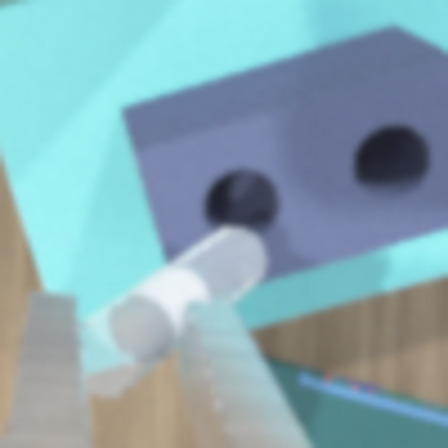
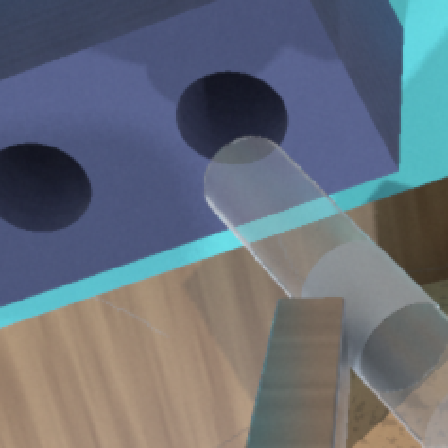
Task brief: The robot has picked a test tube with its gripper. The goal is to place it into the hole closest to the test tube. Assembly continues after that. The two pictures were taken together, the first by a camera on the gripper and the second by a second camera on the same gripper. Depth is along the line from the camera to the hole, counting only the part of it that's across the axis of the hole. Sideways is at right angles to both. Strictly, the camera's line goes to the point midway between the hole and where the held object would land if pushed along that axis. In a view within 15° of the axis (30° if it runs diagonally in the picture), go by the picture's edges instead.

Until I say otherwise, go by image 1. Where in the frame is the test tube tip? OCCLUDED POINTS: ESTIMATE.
[239, 255]

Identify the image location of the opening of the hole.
[241, 205]

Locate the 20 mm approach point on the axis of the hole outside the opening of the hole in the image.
[268, 254]

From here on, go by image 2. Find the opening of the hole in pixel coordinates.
[232, 118]

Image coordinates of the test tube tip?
[240, 172]

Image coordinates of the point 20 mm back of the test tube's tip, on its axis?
[343, 281]

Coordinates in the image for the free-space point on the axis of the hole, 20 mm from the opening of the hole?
[210, 237]

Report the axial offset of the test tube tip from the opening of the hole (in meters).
0.0137 m

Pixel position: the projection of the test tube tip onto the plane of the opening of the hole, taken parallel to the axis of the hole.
[253, 94]

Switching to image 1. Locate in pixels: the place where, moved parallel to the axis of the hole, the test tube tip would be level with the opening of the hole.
[222, 222]

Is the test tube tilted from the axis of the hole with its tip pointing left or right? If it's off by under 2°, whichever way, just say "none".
right

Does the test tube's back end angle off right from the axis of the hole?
no

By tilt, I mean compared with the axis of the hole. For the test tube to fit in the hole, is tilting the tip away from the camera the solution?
No

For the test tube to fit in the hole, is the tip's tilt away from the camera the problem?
Yes

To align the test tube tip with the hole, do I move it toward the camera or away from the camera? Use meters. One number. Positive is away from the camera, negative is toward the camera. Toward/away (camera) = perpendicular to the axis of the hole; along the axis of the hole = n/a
-0.0011

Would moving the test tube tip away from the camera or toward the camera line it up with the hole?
toward

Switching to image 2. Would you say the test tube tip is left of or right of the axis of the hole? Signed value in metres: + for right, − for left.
+0.0018

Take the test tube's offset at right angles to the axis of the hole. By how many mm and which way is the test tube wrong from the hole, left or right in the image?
1.8 mm right
